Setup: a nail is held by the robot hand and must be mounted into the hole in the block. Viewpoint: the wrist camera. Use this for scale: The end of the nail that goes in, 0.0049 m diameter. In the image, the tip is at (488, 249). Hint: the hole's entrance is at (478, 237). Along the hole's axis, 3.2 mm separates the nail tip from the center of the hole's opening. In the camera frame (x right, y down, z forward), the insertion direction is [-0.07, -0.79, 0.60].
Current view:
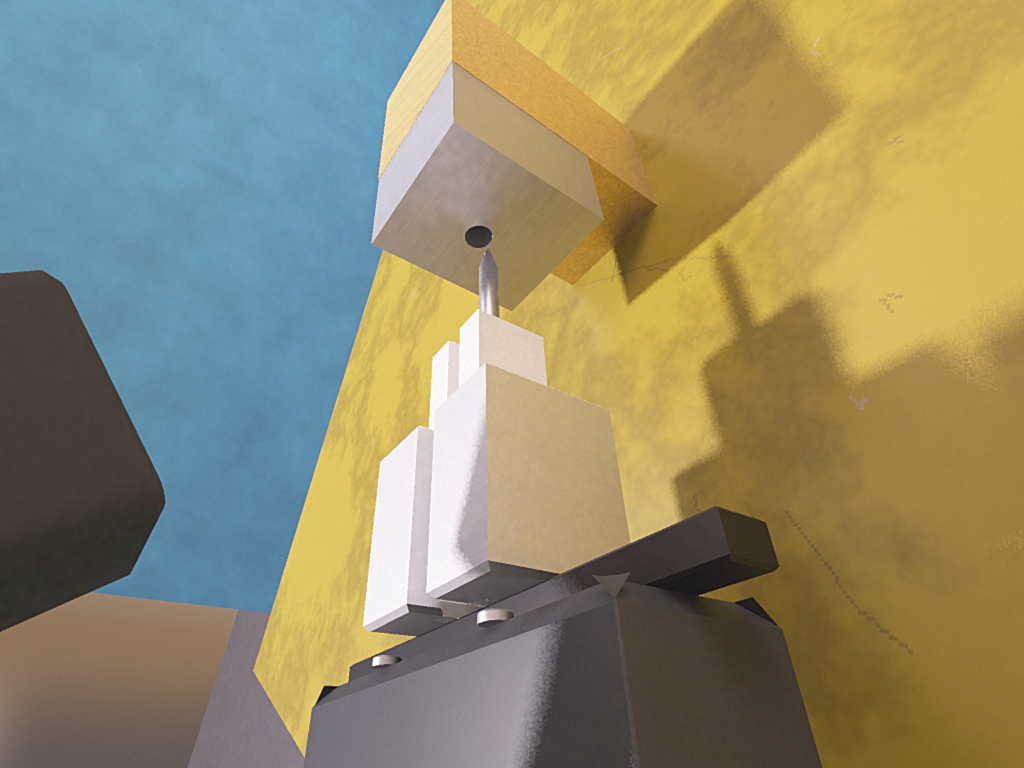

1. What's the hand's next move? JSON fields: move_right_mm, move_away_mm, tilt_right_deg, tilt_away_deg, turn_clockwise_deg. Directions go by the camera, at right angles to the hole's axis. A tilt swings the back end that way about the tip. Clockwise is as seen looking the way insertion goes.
{"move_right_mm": -2.2, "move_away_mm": -1.6, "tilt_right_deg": 2, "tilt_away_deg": -2, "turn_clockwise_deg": 0}
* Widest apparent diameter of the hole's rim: 28 px
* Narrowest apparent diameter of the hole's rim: 23 px
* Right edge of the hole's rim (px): (492, 236)
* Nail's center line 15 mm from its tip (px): (488, 291)
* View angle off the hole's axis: 38°
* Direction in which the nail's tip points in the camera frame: [-0.04, -0.82, 0.58]
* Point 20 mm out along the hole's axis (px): (481, 290)
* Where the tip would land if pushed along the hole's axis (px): (487, 241)
